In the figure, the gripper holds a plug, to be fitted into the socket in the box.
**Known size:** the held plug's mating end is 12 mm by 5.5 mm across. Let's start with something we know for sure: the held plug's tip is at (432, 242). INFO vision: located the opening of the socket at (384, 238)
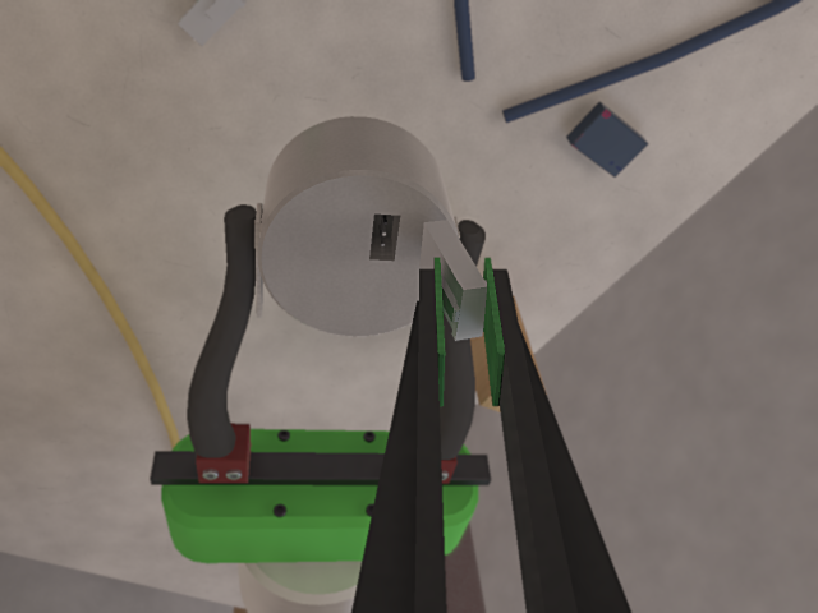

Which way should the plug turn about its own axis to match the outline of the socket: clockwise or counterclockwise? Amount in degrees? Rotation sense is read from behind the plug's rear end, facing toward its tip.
3° clockwise
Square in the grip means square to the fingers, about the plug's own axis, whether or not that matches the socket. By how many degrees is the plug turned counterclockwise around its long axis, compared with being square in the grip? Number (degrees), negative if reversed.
-5
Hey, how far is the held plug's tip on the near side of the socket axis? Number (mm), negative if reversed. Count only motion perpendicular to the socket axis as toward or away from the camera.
-1.6
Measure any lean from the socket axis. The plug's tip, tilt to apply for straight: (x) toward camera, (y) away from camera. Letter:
y
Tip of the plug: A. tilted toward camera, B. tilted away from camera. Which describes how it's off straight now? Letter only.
A
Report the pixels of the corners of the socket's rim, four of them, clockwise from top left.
(374, 213), (400, 215), (394, 260), (369, 259)
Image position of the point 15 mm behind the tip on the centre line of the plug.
(455, 282)
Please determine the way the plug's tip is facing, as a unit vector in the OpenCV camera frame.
[-0.30, -0.63, 0.71]
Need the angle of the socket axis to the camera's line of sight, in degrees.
33
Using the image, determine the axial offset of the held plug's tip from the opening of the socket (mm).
2.7
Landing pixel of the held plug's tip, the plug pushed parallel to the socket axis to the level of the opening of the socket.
(431, 236)
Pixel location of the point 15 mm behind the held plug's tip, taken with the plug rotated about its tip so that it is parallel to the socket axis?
(441, 281)
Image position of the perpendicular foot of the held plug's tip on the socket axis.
(385, 244)
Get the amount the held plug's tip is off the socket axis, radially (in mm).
10.8
